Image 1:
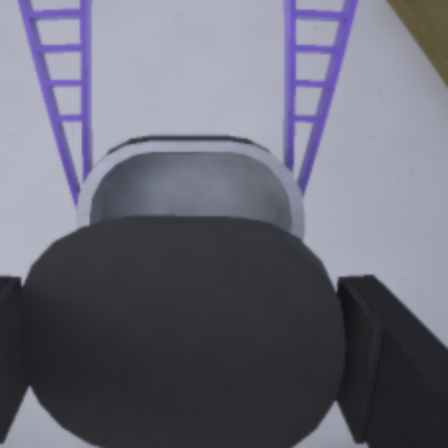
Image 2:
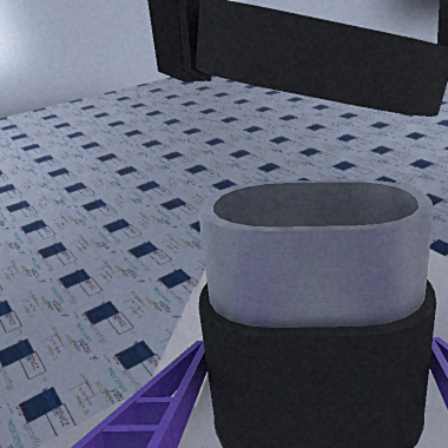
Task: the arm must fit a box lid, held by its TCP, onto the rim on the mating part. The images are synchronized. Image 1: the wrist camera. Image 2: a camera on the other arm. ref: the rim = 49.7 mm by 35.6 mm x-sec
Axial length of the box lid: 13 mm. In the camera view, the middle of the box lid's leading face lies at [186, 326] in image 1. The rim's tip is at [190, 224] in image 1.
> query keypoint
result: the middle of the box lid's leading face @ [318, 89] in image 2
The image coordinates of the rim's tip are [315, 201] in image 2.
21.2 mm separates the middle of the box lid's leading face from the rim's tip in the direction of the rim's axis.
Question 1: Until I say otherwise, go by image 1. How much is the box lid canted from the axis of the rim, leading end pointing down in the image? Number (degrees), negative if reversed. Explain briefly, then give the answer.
Leading end at [186, 326]
10 mm back along its center line: [175, 343]
If it were straight, that would be at [187, 343]
The difference has a component of 0.4 px down in the image
At about 5.74 px/mm, that's 0.4 / 5.74 = 0.1 mm
Its back end leans asin(0.1 / 10) = 1° that way, so its leading end points up in the image
Answer: -1

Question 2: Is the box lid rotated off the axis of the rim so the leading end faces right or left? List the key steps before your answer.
Leading end at [186, 326]
10 mm back along its center line: [175, 343]
If it were straight, that would be at [187, 343]
The difference has a component of 12.2 px left
At about 6.11 px/mm, that's 12.2 / 6.11 = 2.0 mm
Its back end leans asin(2.0 / 10) = 12° that way, so its leading end points right
Answer: Right

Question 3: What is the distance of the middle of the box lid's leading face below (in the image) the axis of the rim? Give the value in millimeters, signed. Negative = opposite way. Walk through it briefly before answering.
Leading end at [186, 326], rim at [190, 224]
Gap along the axis ≈ 21.2 mm
Pushed straight on, it lands at [185, 299]
Its miss has a component of 74.5 px down in the image
Scale that way ≈ 4.56 px/mm
Offset = 74.5 / 4.56 = 16.3 mm
Answer: 16.3

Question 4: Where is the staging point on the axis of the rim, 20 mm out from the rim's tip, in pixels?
[193, 236]

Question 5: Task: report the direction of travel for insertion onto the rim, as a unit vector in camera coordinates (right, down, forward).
[0.00, -0.05, 1.00]

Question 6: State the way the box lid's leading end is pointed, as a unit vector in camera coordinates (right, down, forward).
[0.20, -0.06, 0.98]

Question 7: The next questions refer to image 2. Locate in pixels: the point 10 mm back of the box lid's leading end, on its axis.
[327, 41]

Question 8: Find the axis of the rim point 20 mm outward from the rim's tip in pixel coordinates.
[313, 103]

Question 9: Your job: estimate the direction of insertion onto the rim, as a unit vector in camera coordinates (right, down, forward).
[0.02, 0.89, 0.45]

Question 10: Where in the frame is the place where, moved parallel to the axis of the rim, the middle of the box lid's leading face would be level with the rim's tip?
[319, 181]

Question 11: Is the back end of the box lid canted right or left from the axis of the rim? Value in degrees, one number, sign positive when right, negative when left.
11

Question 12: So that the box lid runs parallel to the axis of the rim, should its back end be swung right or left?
Left
